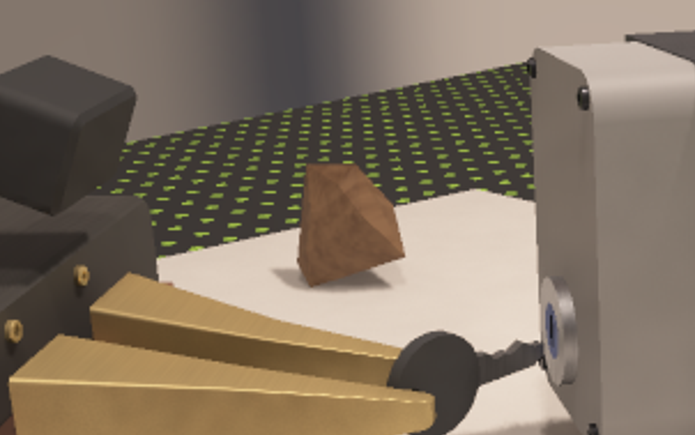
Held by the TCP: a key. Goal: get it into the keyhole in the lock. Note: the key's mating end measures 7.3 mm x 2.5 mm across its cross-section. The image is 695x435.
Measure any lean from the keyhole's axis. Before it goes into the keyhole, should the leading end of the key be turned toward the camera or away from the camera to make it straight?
toward
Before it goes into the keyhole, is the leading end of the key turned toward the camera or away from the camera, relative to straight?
away
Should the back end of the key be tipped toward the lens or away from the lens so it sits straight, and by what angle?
Away from the lens, 30°
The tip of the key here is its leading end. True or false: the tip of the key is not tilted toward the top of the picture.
False
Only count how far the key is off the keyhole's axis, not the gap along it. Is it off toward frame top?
No
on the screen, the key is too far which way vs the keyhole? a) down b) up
a
